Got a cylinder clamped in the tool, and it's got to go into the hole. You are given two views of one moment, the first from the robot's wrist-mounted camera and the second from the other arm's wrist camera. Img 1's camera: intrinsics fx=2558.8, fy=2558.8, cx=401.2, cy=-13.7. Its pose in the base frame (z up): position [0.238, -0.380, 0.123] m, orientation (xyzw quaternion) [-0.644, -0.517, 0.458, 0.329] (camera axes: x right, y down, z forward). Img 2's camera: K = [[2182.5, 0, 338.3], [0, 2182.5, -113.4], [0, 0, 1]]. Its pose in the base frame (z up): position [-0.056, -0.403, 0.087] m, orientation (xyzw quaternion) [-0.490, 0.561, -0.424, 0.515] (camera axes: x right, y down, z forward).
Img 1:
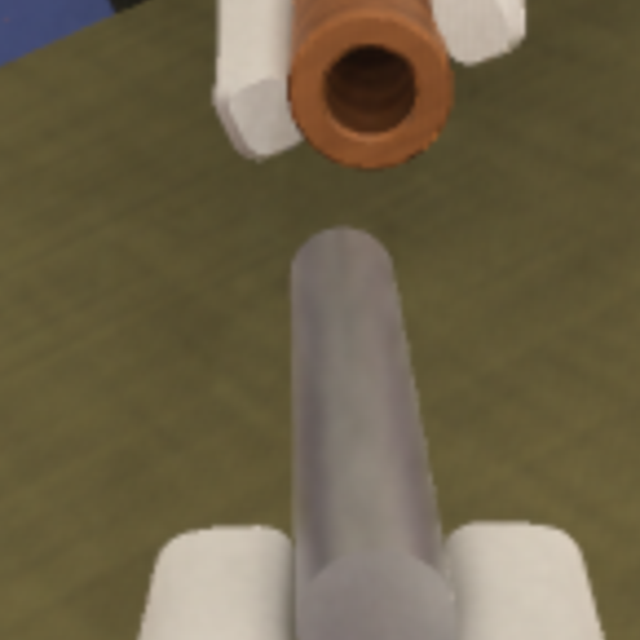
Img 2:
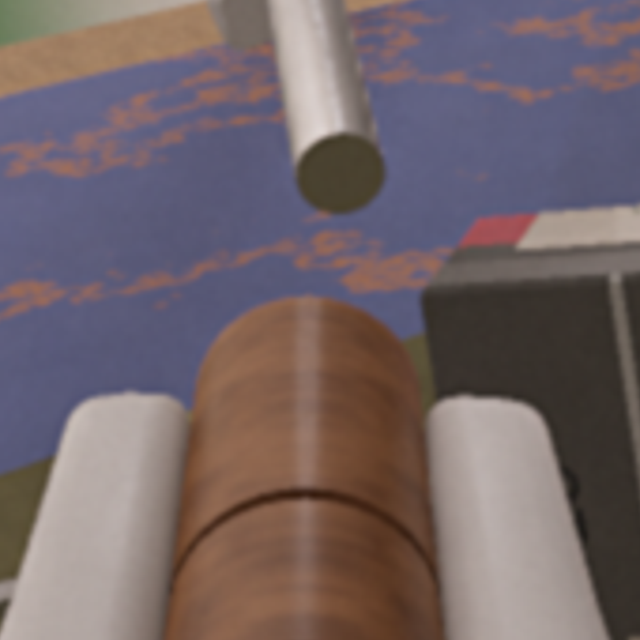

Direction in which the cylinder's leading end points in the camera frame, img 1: [-0.05, -0.13, 0.99]
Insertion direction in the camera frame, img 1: [-0.02, -0.26, 0.96]
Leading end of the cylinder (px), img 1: x=342, y=278
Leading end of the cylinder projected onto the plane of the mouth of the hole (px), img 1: x=344, y=102
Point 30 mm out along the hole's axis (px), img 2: x=310, y=203
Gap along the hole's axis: 35.6 mm
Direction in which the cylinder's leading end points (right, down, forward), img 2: [0.09, 0.33, -0.94]
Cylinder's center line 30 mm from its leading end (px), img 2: x=308, y=14
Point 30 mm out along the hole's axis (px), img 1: x=373, y=235

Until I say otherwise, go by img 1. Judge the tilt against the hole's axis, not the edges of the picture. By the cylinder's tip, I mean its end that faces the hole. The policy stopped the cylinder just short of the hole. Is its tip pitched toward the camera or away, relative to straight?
Its tip is pitched away from the camera.

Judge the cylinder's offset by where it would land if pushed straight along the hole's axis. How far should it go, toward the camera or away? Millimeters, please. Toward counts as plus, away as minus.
+0.8 mm
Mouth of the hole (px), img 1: x=370, y=93
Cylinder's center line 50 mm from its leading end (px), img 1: x=371, y=566
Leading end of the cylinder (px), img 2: x=340, y=173
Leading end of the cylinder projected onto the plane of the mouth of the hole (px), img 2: x=345, y=397
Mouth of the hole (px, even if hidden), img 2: x=307, y=398

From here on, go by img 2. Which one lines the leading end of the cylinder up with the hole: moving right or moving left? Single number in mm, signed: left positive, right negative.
2.1

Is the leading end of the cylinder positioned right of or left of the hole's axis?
Right
